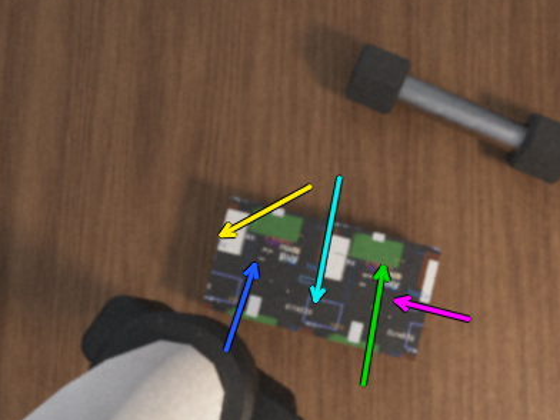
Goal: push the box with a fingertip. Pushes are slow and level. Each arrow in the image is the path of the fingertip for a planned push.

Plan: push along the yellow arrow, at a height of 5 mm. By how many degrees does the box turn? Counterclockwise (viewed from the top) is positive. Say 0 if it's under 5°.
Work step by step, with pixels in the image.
The push goes from (309, 186) to (221, 235).
In the image, it goes mostly left.
The center of mass is at (320, 280).
The push's line passes above the center of mass.
Pushing left, above the center of mass, turns it counterclockwise.
Answer: 18
